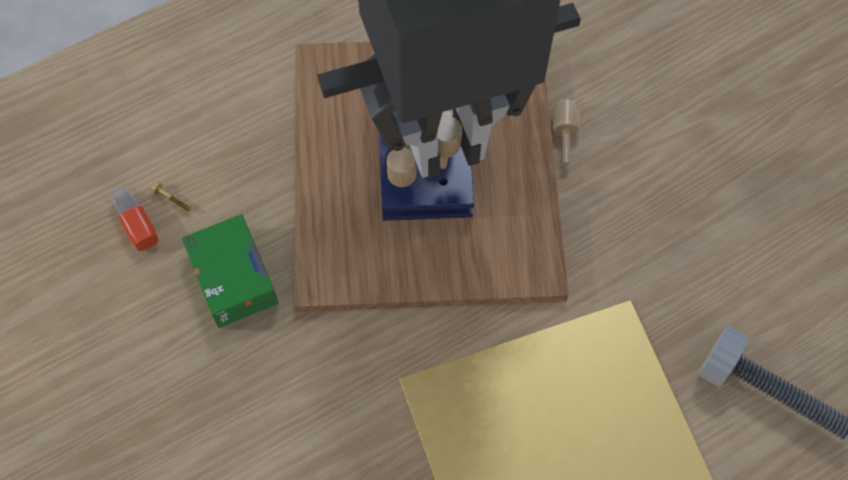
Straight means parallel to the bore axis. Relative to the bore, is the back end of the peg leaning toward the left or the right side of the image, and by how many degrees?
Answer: Toward the right side, 2 degrees
